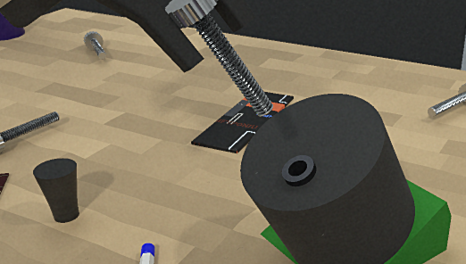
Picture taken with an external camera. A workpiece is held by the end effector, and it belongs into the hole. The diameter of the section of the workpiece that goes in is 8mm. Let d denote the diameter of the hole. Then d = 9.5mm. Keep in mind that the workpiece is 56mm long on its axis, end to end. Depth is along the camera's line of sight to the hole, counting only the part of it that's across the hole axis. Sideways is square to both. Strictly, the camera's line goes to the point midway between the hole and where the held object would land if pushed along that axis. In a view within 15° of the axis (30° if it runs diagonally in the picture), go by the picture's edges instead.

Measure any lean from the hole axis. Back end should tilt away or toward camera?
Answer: toward
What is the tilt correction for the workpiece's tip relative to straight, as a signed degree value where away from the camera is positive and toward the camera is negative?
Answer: +10°
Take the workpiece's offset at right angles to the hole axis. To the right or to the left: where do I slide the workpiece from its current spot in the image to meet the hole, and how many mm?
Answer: To the left, 1 mm
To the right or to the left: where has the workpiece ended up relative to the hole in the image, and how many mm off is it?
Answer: To the right, 1 mm
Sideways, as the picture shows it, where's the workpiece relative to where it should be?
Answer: Too far right
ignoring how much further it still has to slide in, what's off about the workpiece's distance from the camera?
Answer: it's too close
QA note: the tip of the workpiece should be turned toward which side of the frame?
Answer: Left
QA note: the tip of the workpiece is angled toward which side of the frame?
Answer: Right
